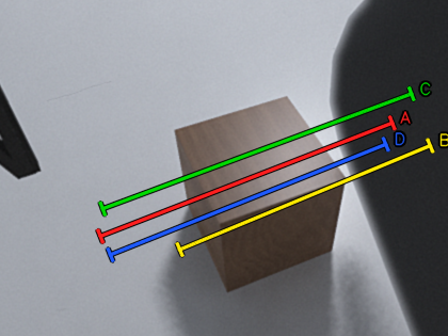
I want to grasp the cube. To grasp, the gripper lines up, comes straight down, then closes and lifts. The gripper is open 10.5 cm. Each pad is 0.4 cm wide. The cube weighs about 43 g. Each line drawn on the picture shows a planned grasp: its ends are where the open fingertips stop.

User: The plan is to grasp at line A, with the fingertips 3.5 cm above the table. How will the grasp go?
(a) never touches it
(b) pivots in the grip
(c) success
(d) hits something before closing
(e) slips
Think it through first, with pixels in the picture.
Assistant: Open fingertips: (100, 236) and (392, 122)
Way in: clear.
The fingers overlap it by 0.7 cm from their tips.
Width at the pads: 4.1 cm
Once gripped, the pads press on it head-on.
Weight: about 43 g
Center of mass: (257, 193), 0.4 cm horizontally from the middle of where it's gripped
The pads can hold that.
Answer: c
